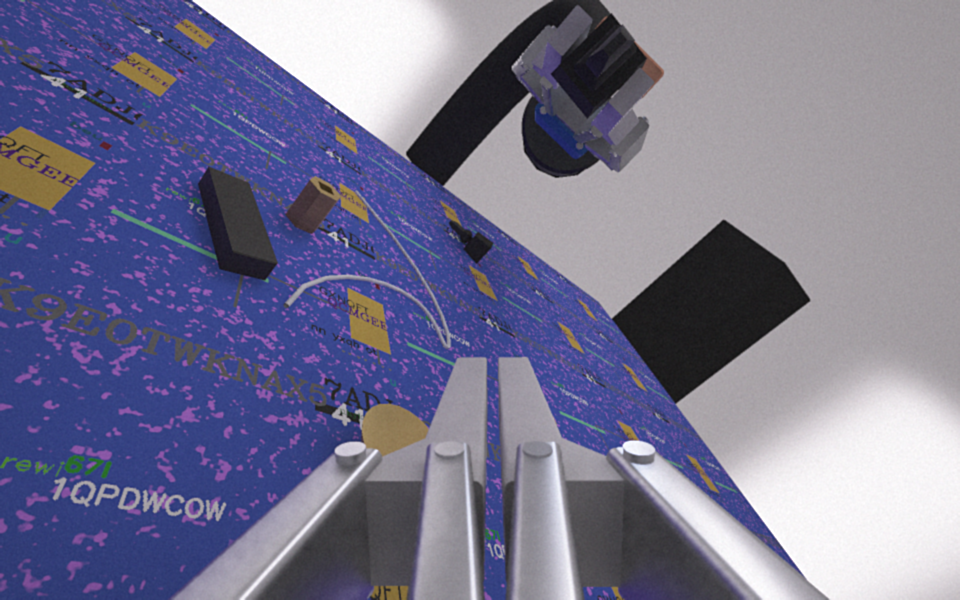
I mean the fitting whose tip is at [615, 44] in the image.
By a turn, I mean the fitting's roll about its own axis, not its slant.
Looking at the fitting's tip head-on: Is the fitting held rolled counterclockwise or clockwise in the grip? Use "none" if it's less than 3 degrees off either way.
clockwise
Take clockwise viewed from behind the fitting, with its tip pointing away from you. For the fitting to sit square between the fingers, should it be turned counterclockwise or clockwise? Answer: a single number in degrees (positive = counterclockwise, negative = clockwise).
-5
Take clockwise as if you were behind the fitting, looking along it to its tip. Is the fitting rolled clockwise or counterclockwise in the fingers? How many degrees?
counterclockwise, 5 degrees
